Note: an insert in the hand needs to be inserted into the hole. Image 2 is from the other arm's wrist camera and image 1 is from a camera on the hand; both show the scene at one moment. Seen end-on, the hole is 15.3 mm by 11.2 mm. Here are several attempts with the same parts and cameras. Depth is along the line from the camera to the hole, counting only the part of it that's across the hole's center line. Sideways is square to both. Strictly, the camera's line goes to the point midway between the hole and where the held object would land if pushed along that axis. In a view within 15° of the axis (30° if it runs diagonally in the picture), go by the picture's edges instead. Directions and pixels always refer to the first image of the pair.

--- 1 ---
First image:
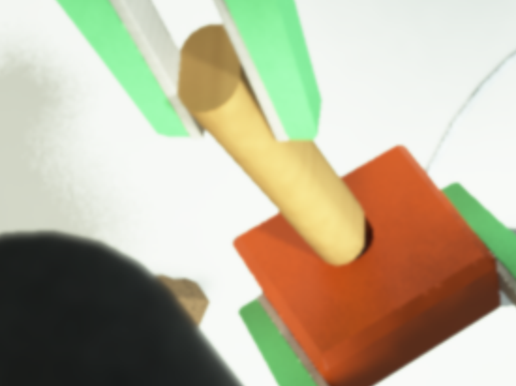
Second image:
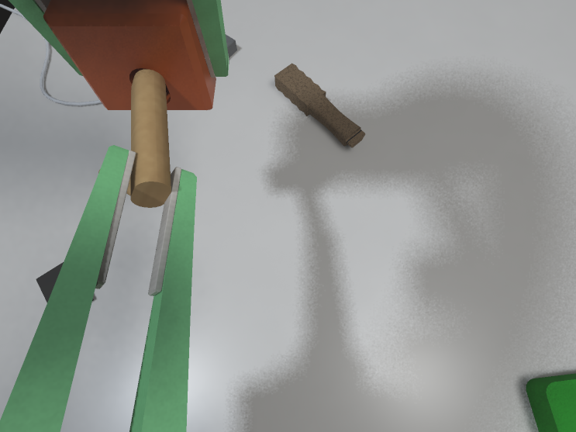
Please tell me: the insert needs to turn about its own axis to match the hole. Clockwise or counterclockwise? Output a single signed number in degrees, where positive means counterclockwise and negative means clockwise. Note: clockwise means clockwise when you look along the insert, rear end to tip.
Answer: 35
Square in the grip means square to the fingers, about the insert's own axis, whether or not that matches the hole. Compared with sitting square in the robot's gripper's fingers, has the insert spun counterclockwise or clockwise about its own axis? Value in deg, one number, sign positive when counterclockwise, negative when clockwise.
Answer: 2
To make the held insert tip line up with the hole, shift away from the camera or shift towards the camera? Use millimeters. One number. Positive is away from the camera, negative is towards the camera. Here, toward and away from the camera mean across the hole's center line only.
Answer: 1.7
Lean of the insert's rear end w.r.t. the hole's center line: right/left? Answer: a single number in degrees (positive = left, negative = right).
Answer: 11
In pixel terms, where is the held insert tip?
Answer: (340, 231)
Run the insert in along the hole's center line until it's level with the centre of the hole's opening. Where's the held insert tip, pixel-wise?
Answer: (342, 235)
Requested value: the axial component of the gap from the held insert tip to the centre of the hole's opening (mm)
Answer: 1.3 mm

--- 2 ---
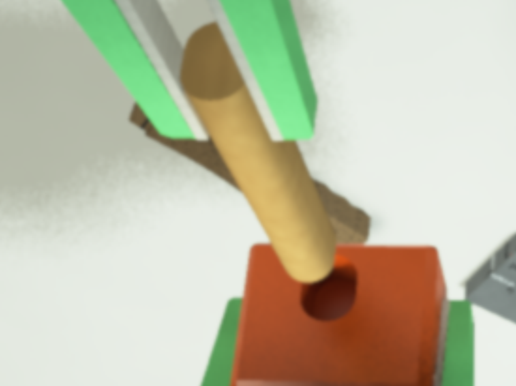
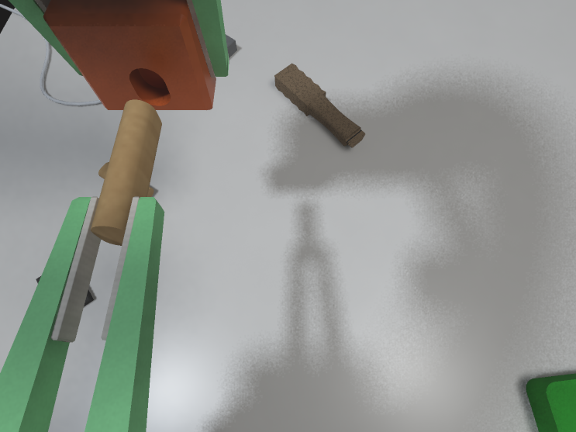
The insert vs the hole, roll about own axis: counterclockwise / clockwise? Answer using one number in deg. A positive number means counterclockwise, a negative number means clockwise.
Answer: 0
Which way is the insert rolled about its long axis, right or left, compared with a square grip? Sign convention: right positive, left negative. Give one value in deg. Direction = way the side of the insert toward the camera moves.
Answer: 0
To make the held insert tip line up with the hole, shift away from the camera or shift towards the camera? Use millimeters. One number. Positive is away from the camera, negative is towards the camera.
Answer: 0.0
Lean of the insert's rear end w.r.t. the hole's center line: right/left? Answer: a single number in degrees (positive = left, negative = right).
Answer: 0
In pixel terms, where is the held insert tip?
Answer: (310, 250)
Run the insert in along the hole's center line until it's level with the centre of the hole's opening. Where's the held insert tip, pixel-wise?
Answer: (329, 287)
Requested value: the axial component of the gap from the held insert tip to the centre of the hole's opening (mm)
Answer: 12.0 mm

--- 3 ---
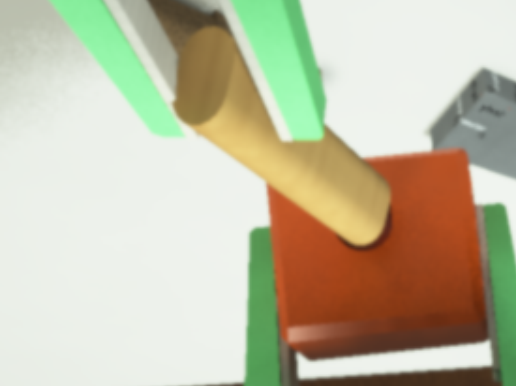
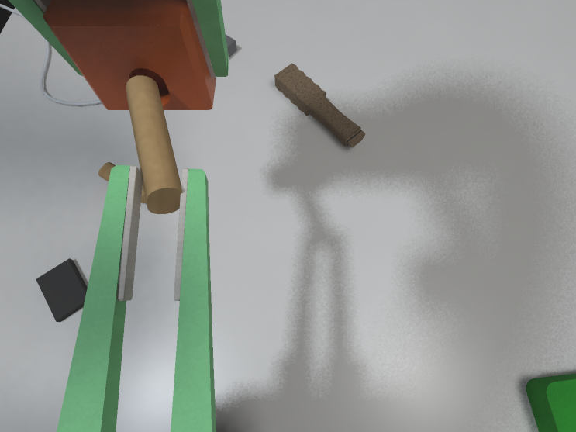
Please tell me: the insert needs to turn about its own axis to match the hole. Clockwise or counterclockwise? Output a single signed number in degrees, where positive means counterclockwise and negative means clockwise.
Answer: 22
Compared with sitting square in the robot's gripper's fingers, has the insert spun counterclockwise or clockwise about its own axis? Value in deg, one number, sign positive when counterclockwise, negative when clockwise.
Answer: -14
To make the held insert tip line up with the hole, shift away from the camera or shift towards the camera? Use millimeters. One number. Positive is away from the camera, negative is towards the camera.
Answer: 1.8
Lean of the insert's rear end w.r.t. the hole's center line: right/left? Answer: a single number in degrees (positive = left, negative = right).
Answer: 17
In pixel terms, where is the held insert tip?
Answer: (365, 209)
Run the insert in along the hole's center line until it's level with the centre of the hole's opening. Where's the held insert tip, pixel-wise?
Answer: (369, 218)
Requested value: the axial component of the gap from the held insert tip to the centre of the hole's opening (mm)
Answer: 3.7 mm

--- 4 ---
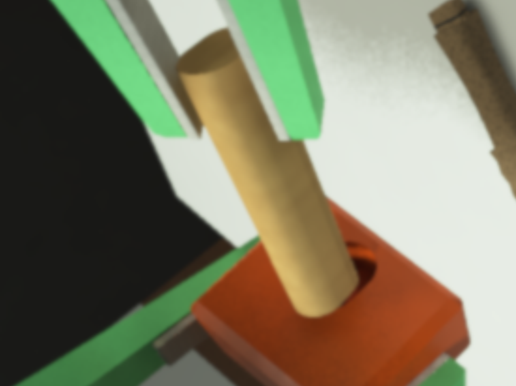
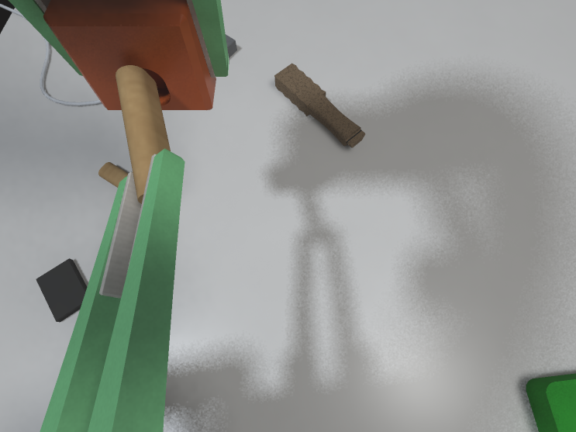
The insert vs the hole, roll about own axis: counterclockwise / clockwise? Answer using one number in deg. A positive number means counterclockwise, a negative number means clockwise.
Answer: 14
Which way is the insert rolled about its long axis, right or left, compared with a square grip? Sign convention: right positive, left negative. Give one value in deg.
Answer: -26
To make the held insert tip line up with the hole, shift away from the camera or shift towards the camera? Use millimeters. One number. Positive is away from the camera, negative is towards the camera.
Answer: 3.8
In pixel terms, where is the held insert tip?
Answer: (326, 291)
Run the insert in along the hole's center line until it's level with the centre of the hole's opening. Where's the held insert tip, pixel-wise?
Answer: (329, 298)
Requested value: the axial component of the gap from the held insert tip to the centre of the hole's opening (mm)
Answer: 2.1 mm

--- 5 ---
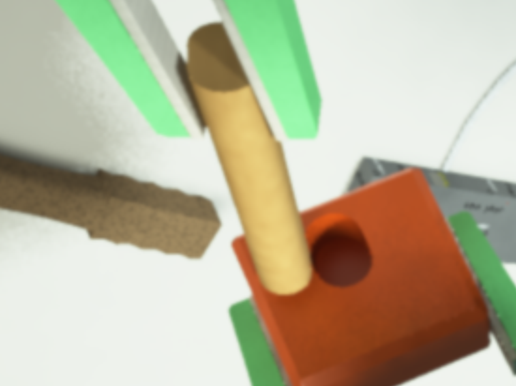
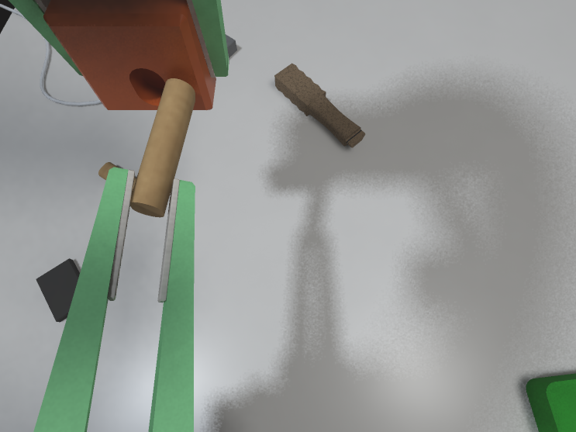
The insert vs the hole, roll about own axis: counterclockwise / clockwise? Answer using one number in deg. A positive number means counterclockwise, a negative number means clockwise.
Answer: -16
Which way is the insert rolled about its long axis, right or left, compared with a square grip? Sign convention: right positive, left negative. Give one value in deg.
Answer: 12
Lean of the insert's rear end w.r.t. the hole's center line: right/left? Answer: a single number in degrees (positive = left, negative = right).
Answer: -9
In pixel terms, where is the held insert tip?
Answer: (284, 264)
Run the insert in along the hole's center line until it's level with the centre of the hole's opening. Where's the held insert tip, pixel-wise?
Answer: (286, 268)
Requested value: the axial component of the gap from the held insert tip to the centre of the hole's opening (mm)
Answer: 1.5 mm
